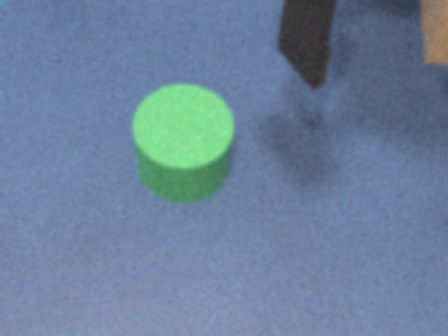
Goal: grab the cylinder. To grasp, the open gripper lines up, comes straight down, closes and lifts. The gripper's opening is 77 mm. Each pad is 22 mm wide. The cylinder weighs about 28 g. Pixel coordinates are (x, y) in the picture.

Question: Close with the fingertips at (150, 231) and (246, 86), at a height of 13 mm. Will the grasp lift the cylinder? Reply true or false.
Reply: true
